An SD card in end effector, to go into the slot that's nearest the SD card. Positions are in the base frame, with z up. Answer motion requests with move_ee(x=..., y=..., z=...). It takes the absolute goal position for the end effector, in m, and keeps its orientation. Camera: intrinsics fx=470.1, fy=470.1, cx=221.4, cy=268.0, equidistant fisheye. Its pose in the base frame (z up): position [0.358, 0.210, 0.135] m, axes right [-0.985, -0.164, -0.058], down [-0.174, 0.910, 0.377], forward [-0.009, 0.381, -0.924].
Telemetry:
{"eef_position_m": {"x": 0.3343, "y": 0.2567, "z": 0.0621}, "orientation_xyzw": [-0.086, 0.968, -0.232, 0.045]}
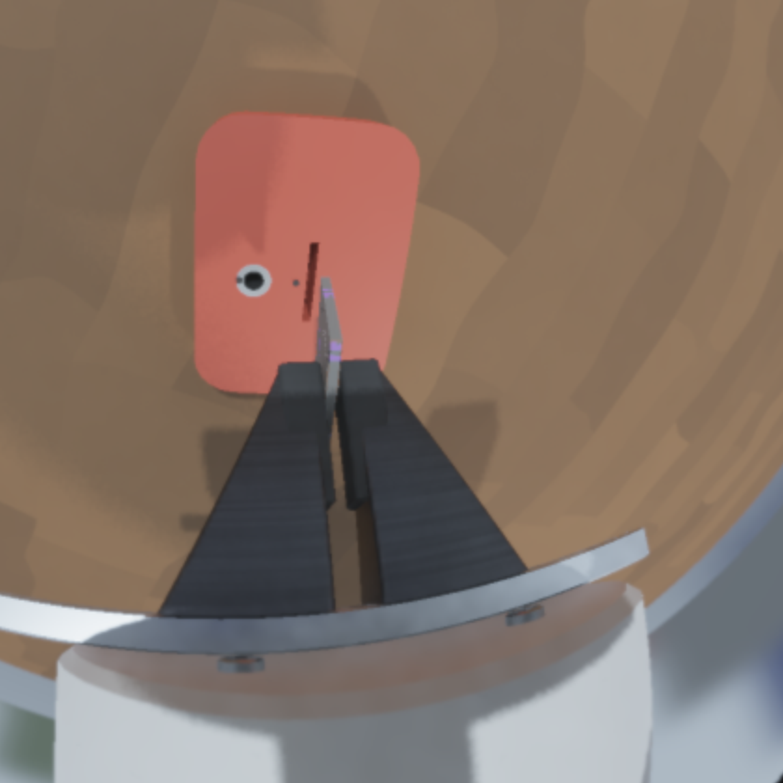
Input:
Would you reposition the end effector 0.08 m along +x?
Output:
move_ee(x=0.4143, y=0.2567, z=0.0621)
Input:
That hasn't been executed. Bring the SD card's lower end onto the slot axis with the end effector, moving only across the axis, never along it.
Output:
move_ee(x=0.3344, y=0.2567, z=0.0621)
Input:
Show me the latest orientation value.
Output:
[-0.086, 0.968, -0.232, 0.045]
